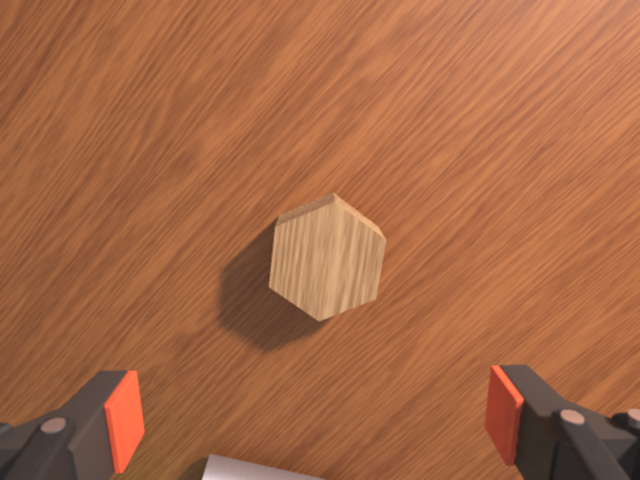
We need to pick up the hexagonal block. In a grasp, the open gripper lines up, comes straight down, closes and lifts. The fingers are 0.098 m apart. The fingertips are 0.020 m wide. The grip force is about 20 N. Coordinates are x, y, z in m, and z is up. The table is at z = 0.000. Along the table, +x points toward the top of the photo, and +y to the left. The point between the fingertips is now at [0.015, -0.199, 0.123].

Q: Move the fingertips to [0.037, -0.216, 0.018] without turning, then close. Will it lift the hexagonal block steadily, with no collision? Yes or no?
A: Yes

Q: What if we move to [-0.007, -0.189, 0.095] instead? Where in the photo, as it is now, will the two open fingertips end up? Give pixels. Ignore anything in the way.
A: [150, 405] and [424, 401]

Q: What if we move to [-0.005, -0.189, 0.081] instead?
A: [161, 377] and [414, 374]

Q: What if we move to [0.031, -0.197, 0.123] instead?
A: [127, 350] and [485, 346]

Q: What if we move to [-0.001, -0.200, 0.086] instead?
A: [185, 376] and [447, 373]

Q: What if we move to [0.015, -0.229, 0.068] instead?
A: [266, 316] and [507, 313]

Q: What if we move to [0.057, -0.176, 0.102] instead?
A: [76, 237] and [401, 234]

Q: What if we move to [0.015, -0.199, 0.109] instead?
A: [157, 374] and [470, 370]

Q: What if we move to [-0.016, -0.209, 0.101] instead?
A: [203, 439] and [482, 434]
